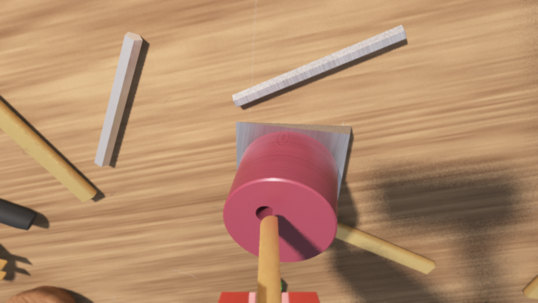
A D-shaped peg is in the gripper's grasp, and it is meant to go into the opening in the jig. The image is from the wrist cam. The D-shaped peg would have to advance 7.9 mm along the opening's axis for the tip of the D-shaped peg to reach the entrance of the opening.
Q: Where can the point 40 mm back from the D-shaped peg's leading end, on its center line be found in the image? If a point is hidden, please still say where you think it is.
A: [272, 283]
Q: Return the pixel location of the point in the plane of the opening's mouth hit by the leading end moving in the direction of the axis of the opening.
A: [273, 212]
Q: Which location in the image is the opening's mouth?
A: [266, 214]
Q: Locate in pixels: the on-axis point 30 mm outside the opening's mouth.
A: [253, 268]
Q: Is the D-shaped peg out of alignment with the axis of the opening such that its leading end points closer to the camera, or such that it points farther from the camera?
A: Farther
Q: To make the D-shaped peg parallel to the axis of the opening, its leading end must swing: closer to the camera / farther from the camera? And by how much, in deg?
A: Closer, 19.2°
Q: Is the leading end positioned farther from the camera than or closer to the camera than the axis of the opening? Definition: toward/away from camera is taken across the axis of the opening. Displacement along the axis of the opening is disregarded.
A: Closer
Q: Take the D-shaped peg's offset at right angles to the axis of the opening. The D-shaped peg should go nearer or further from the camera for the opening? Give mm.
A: Further, 1.8 mm.
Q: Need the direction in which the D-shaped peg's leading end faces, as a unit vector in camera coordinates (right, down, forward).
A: [0.00, -0.29, 0.96]
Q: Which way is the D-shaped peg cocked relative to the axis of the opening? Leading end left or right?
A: Left
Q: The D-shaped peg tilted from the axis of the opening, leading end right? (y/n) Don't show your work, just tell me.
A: No
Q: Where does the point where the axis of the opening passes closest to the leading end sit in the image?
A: [263, 226]
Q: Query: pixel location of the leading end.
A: [271, 225]
